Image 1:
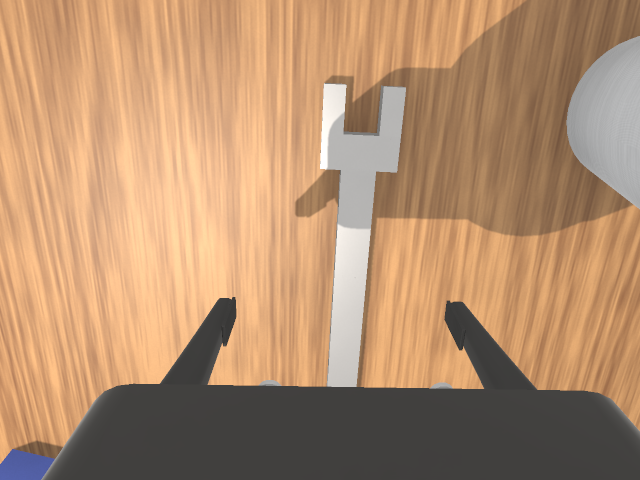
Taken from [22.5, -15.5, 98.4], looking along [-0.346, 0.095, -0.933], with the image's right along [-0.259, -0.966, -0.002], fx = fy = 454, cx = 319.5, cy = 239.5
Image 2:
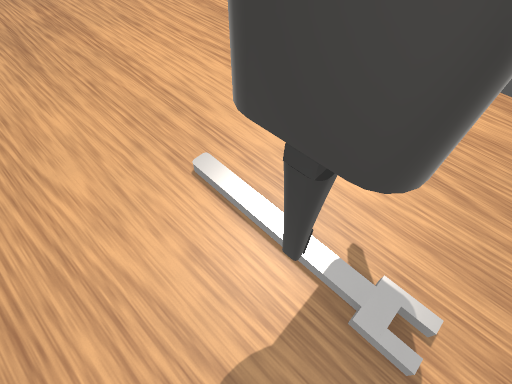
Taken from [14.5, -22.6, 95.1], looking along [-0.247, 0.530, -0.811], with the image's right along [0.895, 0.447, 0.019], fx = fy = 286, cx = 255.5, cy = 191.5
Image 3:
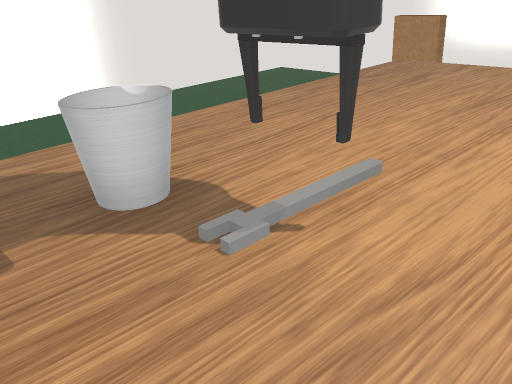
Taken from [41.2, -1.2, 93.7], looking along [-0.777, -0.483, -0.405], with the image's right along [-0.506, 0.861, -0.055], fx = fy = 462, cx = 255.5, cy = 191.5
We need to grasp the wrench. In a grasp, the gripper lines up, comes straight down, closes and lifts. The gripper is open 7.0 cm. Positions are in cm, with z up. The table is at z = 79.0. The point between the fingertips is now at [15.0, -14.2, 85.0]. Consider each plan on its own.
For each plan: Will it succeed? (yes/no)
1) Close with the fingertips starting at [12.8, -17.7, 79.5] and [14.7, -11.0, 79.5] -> yes
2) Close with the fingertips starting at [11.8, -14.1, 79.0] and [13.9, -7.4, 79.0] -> no
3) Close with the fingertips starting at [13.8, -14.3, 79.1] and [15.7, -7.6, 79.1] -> no
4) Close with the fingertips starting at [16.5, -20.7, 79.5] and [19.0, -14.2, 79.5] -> yes
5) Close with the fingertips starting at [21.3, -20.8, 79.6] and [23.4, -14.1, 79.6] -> no
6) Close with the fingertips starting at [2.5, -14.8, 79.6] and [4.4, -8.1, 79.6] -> no
